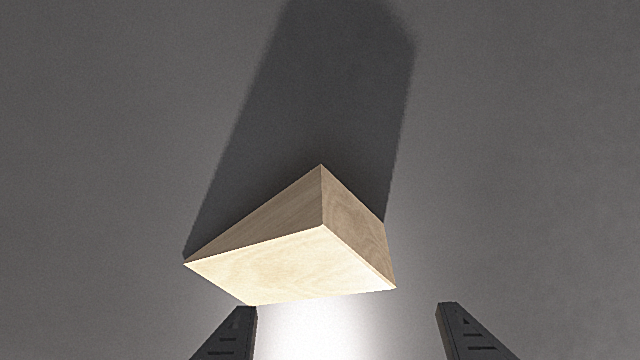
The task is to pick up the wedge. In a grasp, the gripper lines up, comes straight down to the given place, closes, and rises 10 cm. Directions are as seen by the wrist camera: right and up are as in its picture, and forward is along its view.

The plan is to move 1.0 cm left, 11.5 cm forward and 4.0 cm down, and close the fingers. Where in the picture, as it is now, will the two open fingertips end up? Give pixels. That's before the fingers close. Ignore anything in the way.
[268, 316] and [368, 314]

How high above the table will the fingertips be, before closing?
1.7 cm

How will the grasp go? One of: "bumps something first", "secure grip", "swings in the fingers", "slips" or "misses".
misses

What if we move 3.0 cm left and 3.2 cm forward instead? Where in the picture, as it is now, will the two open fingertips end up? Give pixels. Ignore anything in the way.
[198, 287] and [345, 284]

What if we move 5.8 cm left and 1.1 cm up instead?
[88, 279] and [268, 276]

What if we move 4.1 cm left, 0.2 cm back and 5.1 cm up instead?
[137, 162] and [319, 159]

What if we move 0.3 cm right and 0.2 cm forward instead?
[265, 309] and [442, 306]
